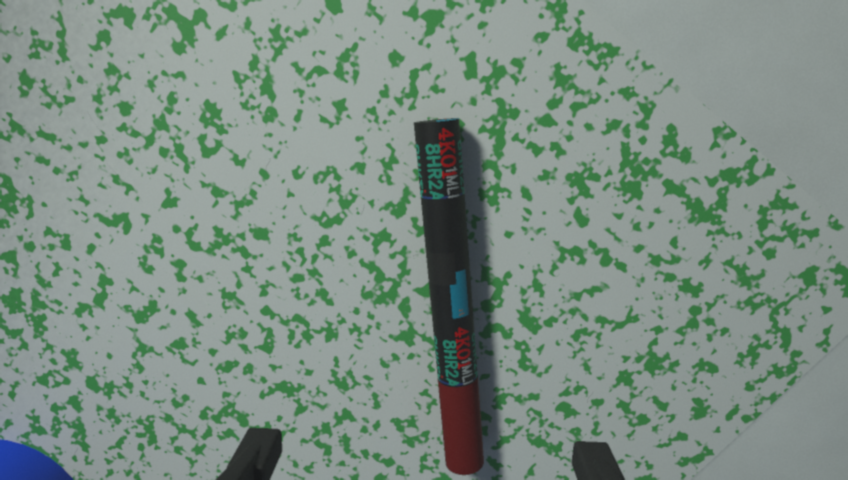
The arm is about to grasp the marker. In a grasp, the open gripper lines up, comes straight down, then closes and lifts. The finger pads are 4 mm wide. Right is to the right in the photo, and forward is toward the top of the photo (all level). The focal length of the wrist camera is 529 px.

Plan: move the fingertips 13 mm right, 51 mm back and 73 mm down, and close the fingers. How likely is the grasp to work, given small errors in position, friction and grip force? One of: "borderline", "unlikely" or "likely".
borderline
